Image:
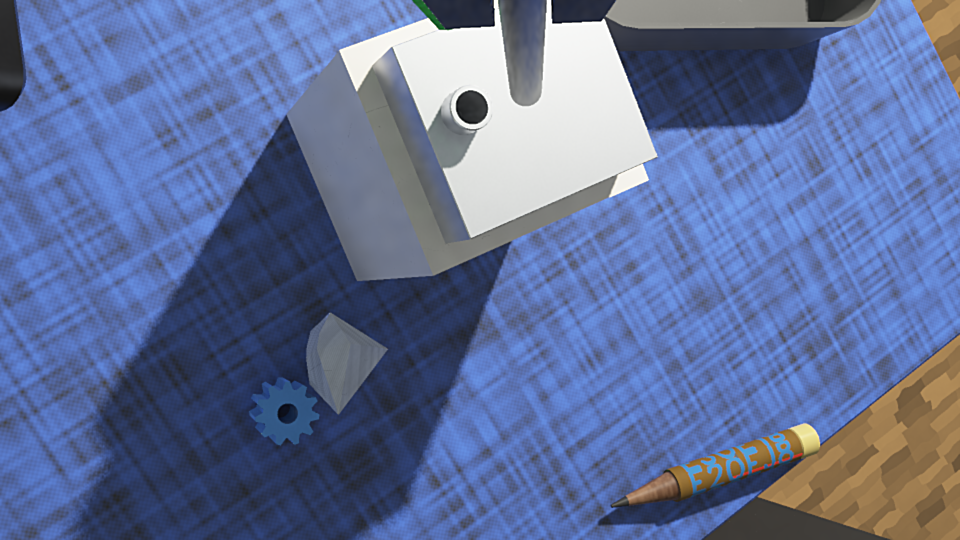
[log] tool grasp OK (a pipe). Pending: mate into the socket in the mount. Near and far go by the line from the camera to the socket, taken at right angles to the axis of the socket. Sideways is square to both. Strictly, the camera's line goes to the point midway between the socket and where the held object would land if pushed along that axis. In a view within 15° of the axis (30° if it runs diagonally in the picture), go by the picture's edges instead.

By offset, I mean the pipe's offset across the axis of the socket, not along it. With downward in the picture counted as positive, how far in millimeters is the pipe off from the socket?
+2.9 mm

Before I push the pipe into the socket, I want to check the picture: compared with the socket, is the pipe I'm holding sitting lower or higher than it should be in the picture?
lower

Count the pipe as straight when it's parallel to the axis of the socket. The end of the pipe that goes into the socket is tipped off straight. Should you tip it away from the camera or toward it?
toward

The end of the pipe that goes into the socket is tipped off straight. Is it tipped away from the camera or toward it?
away
